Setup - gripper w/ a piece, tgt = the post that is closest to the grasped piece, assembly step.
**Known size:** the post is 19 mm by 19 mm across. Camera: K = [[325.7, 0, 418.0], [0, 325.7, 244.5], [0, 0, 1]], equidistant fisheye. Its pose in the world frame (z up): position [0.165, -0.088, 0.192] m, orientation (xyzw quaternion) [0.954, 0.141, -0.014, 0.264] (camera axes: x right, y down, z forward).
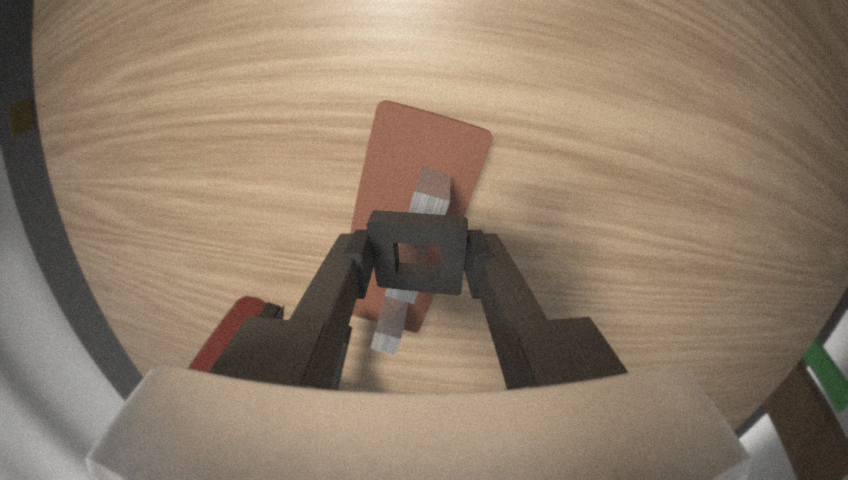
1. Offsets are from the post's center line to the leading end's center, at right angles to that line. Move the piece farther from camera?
No
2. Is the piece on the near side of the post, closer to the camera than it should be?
No
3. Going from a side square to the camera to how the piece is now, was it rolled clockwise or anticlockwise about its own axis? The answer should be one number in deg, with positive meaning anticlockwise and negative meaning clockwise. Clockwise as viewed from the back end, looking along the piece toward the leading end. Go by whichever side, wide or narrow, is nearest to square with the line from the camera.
+10.4
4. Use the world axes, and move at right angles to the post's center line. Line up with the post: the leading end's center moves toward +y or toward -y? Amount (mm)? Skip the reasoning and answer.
+y, 3.9 mm
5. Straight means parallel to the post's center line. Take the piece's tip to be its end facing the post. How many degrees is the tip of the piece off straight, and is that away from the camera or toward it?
12.7°, toward the camera
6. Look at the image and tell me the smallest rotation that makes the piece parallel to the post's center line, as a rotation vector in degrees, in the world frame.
[-13, 0, 0]
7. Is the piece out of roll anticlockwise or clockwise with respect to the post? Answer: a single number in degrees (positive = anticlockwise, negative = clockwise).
+15.2
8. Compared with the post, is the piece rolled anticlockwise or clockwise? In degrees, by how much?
anticlockwise, 15.2 deg
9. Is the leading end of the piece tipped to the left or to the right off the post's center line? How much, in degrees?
right, 1.2 deg
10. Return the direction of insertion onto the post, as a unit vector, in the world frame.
[0.00, 0.00, -1.00]
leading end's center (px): (420, 248)
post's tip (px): (427, 212)
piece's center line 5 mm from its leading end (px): (418, 256)
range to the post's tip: 17.1 cm
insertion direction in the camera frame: [0.10, -0.50, 0.86]
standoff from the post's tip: 31.2 mm
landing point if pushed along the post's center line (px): (425, 218)
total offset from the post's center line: 4.0 mm
